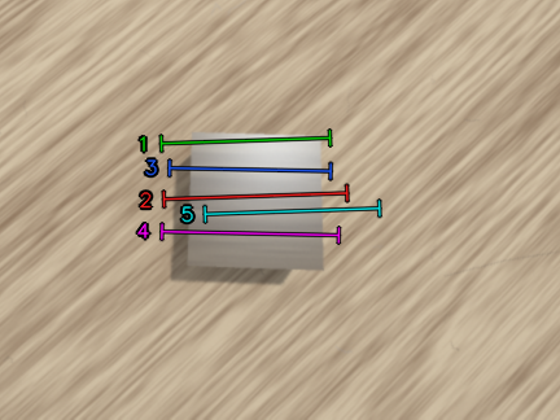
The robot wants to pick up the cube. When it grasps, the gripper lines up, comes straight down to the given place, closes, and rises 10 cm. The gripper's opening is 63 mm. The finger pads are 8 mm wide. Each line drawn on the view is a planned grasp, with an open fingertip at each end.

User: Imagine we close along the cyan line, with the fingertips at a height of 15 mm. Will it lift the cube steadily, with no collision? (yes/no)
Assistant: no
